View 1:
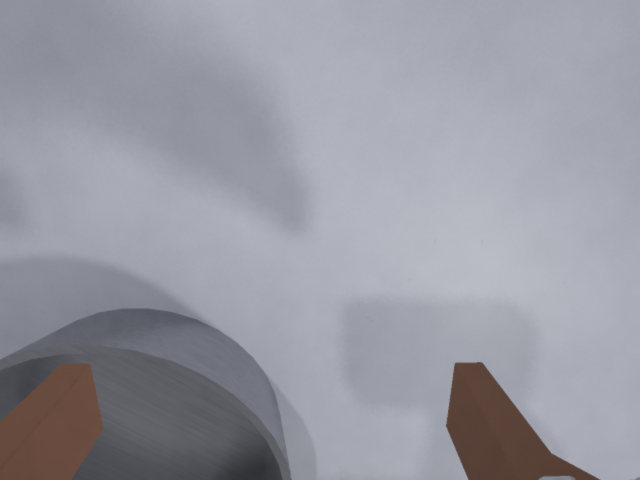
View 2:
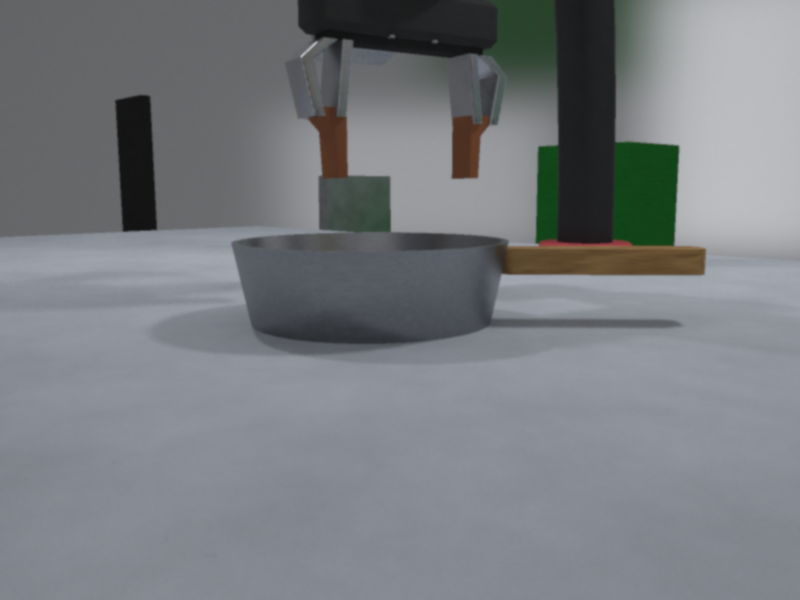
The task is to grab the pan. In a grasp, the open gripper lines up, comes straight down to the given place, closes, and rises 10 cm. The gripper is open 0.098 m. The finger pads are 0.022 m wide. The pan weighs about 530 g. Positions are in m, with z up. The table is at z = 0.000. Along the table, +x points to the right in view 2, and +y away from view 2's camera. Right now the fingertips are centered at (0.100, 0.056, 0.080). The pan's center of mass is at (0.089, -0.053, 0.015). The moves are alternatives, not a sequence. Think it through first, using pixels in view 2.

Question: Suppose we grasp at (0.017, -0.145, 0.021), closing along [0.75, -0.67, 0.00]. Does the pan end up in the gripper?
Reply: Open fingertips: (155, 299) and (287, 323)
Their height above the table: 0.021 m
Way in: clear.
Between the pads: nothing. They close 0.026 m to the side of it.
Answer: No

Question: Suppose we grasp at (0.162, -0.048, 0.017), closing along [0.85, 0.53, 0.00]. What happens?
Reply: Open fingertips: (441, 294) and (575, 281)
Their height above the table: 0.017 m
Way in: clear.
The fingers overlap it by 0.027 m from their tips.
Width at the pads: 0.042 m
Once gripped, the pads press on it about 10° from head-on.
Weight: about 530 g
Center of mass: (384, 292), 0.069 m horizontally from the middle of where it's gripped
That's more twist than the pads can resist.
Answer: It swings in the fingers, since they grip too far from its center of mass.

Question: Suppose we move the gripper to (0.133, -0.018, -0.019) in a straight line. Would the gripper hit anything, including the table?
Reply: Path of the gripper's tip: (403, 178) to (457, 340)
Height above the table: 0.080 m to -0.019 m
After 0.098 m, a finger hits the pan at (356, 304).
Answer: Yes.

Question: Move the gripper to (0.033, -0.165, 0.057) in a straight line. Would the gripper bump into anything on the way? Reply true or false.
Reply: Path of the gripper's tip: (403, 178) to (239, 230)
Height above the table: 0.080 m to 0.057 m
Nothing is in the way.
Answer: false

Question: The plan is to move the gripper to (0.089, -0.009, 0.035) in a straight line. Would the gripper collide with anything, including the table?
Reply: Path of the gripper's tip: (403, 178) to (385, 251)
Height above the table: 0.080 m to 0.035 m
Nothing is in the way.
Answer: No
